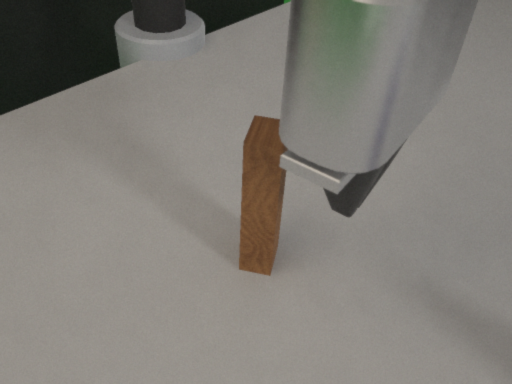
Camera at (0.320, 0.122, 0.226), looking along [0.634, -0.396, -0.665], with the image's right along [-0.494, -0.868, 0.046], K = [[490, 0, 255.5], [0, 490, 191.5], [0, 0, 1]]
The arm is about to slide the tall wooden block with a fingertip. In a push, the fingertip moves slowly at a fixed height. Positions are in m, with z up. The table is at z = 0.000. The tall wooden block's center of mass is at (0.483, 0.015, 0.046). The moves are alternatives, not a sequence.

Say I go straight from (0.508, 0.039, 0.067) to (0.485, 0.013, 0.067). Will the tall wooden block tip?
Yes.

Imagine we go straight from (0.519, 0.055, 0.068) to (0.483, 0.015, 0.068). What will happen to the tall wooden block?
It starts to tip over.
